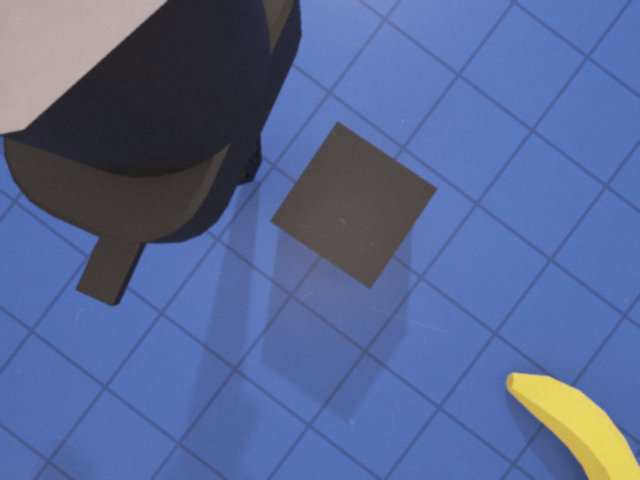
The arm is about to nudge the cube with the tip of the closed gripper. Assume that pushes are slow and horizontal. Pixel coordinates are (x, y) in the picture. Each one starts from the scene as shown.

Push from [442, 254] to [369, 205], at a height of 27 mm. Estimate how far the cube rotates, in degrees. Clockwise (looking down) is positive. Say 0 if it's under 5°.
-10

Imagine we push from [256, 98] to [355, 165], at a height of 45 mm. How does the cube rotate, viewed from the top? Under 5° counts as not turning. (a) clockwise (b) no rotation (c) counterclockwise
a

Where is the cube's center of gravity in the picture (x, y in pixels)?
[350, 209]

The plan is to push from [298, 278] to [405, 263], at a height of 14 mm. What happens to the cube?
It slides, and turns counterclockwise by about 35° (seen from above).

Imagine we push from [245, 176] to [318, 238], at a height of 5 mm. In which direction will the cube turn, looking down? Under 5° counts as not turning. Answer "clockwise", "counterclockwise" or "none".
counterclockwise

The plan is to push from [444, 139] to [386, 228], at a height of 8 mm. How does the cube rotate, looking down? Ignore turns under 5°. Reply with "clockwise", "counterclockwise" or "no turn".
clockwise

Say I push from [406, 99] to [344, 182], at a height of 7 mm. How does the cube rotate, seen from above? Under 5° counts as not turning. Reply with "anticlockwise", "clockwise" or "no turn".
anticlockwise

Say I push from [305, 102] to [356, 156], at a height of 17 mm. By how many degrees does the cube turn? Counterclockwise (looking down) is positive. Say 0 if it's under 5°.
-15

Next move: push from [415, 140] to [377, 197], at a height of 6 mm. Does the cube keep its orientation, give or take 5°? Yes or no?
No

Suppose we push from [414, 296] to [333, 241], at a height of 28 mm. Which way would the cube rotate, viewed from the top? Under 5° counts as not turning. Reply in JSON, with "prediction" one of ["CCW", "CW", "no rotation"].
{"prediction": "CW"}
